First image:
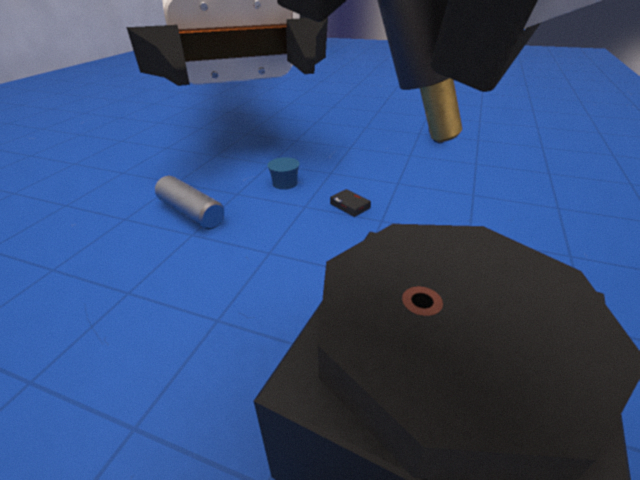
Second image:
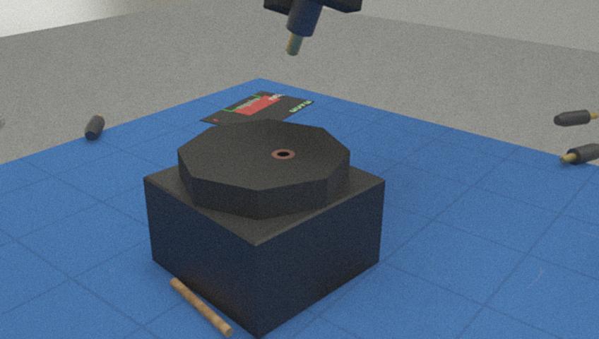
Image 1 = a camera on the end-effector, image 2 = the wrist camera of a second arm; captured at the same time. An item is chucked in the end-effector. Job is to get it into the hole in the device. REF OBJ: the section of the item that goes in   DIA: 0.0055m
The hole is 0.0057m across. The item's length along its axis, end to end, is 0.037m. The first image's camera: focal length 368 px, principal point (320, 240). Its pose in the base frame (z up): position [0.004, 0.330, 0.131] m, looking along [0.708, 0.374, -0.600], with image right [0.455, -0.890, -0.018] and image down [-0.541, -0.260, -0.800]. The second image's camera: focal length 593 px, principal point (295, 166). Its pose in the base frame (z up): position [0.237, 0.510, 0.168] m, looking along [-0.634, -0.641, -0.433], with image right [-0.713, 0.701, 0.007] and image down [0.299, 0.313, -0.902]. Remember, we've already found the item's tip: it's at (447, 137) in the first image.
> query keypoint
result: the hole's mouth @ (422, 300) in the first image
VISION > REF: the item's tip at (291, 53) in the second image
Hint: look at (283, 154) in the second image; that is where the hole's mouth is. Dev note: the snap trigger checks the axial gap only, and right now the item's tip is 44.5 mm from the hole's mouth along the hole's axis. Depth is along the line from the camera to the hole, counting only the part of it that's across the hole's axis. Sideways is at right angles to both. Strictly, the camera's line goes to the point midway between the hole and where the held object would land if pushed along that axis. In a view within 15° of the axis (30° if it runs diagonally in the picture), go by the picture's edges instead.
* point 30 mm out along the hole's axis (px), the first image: (443, 200)
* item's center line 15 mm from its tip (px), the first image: (429, 50)
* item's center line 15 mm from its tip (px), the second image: (302, 20)
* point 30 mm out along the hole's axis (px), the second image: (283, 88)
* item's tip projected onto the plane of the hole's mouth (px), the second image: (290, 152)
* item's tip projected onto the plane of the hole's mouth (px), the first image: (414, 307)

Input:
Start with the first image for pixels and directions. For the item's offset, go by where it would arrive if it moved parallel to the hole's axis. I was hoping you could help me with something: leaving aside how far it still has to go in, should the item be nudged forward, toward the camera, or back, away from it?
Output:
back

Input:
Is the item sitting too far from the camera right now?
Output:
No

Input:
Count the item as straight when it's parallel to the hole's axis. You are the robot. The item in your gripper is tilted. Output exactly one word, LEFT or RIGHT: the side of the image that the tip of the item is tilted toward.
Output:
RIGHT
